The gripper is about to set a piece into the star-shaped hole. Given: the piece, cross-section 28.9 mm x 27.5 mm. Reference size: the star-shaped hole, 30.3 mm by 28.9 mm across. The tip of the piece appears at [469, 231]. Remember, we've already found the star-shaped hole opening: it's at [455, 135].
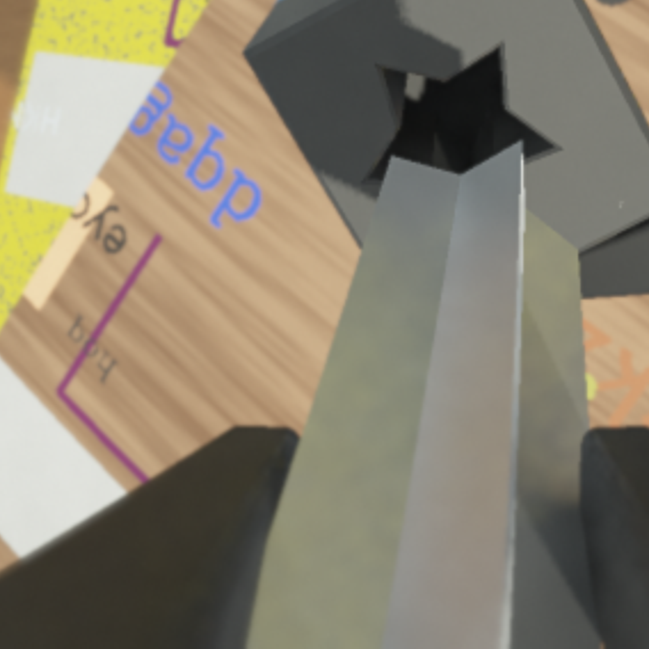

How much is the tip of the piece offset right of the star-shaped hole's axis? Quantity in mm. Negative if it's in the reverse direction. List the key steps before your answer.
Tip at [469, 231], star-shaped hole at [455, 135]
Gap along the axis ≈ 26.2 mm
Pushed straight in, it lands at [468, 168]
Its miss has a component of 12.9 px right
Scale that way ≈ 6.37 px/mm
Offset = 12.9 / 6.37 = 2.0 mm
Answer: 2.0

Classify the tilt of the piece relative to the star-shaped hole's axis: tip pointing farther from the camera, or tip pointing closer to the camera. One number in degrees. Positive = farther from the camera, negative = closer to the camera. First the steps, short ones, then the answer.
If it were straight, the piece would be seen about 22° from end-on
It's seen about 24° from end-on
Its back end leans 24 - 22 = 2° farther from the camera, so its tip points closer to the camera
Answer: -2

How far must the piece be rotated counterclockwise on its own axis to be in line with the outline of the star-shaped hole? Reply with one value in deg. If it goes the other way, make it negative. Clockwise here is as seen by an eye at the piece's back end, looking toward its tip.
2

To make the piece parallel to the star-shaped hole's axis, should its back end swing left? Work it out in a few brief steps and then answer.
Tip at [469, 231]
50 mm back along its center line: [444, 424]
If it were straight, that would be at [472, 416]
The difference has a component of 28.6 px left
At about 9.88 px/mm, that's 28.6 / 9.88 = 2.9 mm
Its back end leans asin(2.9 / 50) = 3° that way, so its tip points right
Answer: no

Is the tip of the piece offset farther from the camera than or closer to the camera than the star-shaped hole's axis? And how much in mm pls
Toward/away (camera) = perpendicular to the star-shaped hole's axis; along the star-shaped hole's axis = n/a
farther, 5.4 mm

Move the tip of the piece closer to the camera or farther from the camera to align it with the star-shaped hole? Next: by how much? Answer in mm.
closer, 5.4 mm
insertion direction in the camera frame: [0.03, -0.23, 0.97]
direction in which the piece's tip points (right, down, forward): [0.09, -0.25, 0.97]
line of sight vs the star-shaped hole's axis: 18°
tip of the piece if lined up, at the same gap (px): [454, 194]
